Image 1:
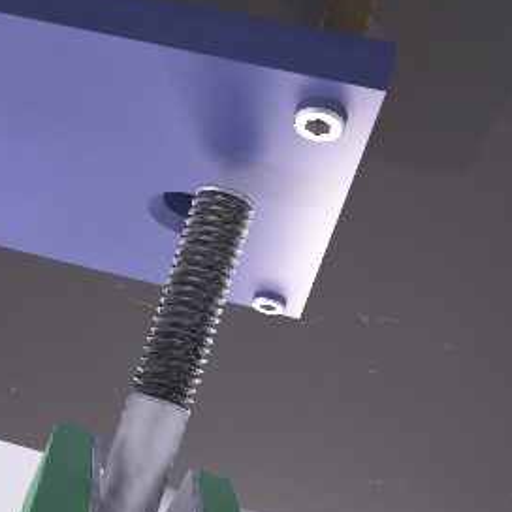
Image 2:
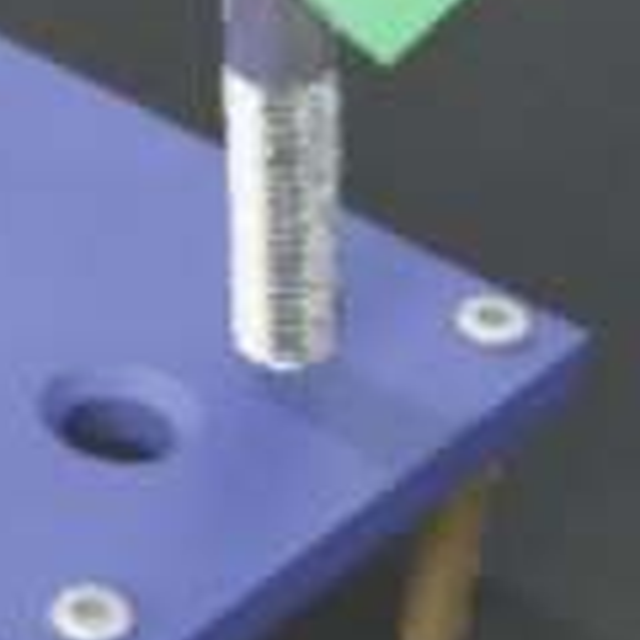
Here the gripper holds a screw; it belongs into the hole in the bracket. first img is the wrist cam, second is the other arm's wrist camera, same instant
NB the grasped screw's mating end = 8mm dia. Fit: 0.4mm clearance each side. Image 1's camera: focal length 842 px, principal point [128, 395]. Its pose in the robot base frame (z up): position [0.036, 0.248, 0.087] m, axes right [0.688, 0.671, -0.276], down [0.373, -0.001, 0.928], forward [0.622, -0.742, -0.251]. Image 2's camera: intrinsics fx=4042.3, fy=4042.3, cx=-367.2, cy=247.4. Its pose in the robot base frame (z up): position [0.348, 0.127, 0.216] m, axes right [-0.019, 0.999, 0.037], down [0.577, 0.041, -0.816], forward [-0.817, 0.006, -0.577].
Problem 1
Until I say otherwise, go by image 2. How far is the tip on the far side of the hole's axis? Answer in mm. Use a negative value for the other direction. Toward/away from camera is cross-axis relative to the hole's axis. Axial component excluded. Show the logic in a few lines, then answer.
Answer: Image 2: tip at [287, 335], hole at [120, 412]
Image 1: tip at [226, 197], hole at [190, 216]
Let g be the gap along the axis, d the offset away from image 2's camera, and s the offset to the right in image 2
s ≈ 11.5 mm
In image 2 it looks 7.6 mm out along the axis: 0.8 g + 0.6 d - 0.01 s = 7.6
In image 1 it looks -3.3 mm out along the axis: 0.89 g - 0.36 d - 0.29 s = -3.3
Solving: g = 3.4 mm, d = 8.3 mm
Answer: 8.3

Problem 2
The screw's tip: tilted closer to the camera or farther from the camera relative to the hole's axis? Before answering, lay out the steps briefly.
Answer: If it were straight, the screw would be seen about 54° from end-on
It's seen about 48° from end-on
Its back end leans 54 - 48 = 6° closer to the camera, so its tip points farther from the camera
Answer: farther
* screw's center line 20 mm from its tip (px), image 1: [176, 350]
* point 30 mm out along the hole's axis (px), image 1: [131, 415]
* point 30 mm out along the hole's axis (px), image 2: [165, 77]
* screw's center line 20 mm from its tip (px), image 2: [283, 131]
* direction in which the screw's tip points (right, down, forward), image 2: [0.12, 0.75, 0.64]
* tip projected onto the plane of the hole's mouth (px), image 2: [281, 370]
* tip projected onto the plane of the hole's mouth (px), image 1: [232, 174]
